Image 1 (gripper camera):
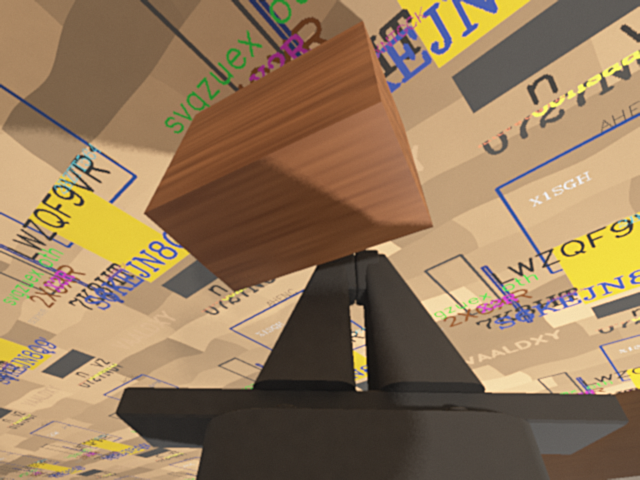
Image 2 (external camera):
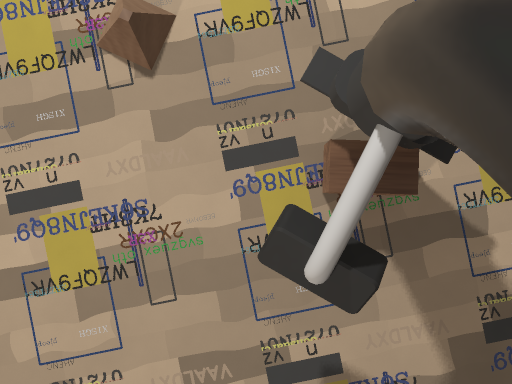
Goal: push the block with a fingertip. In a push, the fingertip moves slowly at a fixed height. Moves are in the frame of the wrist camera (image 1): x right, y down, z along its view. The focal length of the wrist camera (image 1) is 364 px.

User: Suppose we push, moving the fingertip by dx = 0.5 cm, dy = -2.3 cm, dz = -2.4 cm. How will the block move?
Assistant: It slides, and turns counterclockwise by about 30° (seen from above).

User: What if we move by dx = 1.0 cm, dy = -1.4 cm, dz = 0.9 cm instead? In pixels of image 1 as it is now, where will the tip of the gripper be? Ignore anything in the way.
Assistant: (378, 215)
